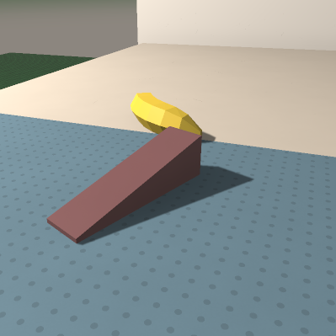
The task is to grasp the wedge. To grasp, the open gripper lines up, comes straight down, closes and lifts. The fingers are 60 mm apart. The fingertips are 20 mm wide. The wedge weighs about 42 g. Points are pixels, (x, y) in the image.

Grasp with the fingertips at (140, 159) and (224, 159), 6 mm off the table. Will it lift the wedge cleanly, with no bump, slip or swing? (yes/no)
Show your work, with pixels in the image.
Way in: clear.
The fingers overlap it by 22 mm from their tips.
They meet a corner or a slope.
That's too steep for friction to hold.
Answer: no
